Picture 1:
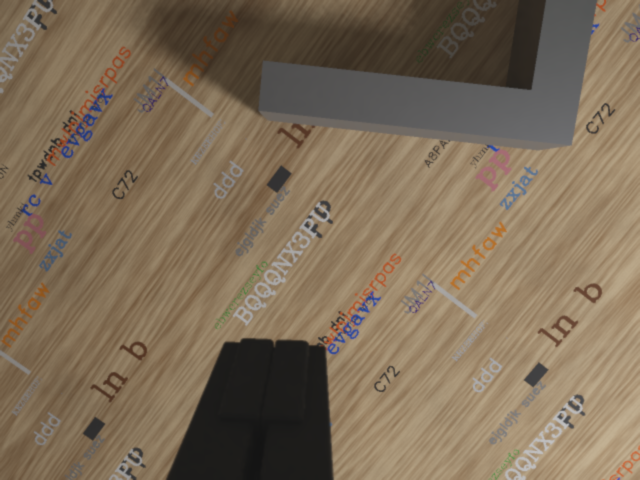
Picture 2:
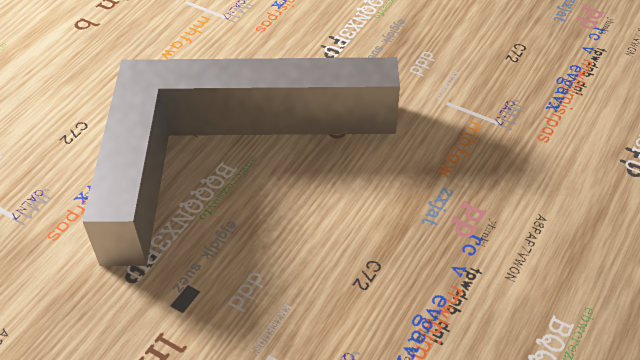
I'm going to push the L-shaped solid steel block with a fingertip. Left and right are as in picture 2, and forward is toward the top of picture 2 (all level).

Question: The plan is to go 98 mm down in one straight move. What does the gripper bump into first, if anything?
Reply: Nothing
